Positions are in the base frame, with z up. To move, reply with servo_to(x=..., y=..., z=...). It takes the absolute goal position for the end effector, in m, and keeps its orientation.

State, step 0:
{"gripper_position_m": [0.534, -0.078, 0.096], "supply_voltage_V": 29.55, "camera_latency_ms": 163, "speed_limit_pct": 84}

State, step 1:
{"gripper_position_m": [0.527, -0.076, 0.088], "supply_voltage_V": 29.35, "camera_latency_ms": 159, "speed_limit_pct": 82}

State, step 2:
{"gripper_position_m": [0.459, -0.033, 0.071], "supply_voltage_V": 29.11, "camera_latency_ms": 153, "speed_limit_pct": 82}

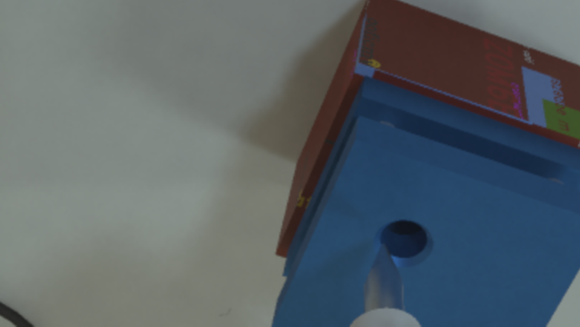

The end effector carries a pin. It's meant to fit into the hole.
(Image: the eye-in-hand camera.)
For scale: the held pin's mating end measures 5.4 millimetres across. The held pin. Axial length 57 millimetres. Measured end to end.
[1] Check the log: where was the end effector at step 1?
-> [0.527, -0.076, 0.088]

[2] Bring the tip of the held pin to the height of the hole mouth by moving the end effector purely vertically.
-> servo_to(x=0.459, y=-0.033, z=0.067)
